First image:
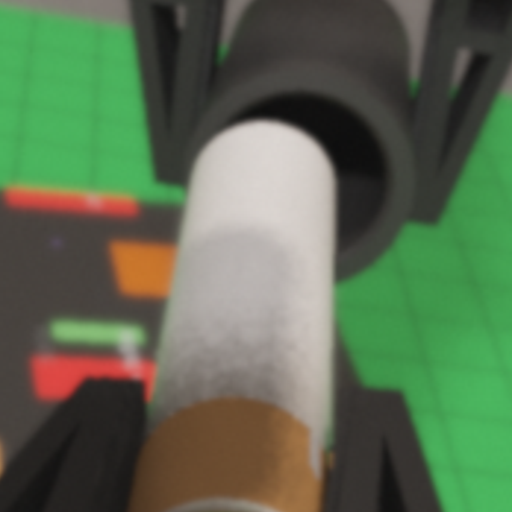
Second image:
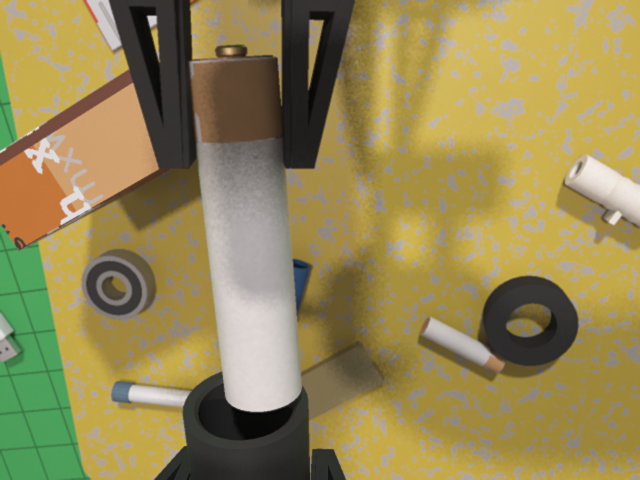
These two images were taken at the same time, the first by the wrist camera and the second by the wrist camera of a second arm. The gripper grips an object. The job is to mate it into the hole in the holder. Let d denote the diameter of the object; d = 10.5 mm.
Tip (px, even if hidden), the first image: (262, 186)
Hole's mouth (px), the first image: (298, 181)
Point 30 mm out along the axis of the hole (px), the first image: (268, 359)
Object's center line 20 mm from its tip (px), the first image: (247, 332)
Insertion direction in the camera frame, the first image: [0.00, -0.15, 0.99]
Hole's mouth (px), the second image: (246, 403)
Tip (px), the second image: (263, 392)
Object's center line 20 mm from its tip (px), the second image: (250, 254)
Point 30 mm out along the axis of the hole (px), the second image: (230, 200)
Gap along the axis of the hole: 2.0 mm
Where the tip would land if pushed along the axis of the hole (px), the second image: (264, 403)
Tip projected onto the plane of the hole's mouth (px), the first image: (264, 177)
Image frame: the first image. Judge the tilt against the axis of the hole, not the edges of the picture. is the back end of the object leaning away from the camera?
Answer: yes
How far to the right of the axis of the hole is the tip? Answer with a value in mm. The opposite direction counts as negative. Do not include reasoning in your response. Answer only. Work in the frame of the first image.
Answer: -2.5
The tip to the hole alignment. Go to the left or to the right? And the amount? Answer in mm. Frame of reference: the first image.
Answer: 2.5 mm right
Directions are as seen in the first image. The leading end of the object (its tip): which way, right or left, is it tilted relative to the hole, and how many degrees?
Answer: Left, 3°
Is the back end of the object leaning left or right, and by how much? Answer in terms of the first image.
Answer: Right, 3°
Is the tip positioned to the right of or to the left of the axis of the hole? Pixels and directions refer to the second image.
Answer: Right
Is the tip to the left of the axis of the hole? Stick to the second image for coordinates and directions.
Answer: No
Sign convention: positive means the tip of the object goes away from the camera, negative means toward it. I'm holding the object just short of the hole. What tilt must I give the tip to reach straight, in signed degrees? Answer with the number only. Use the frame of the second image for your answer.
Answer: 7
